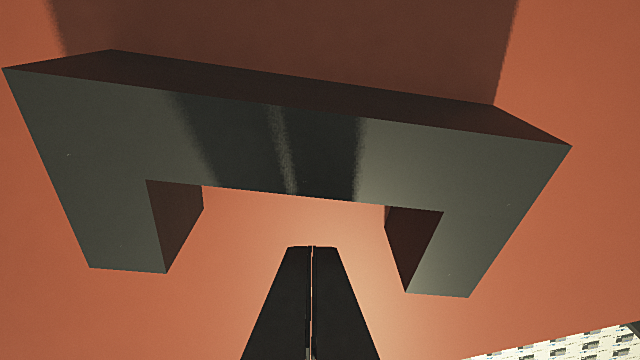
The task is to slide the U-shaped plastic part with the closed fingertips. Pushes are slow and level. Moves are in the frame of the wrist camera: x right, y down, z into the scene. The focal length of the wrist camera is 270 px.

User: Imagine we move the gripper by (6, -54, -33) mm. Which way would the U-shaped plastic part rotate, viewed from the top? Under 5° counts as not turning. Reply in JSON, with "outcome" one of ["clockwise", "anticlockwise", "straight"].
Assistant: {"outcome": "anticlockwise"}
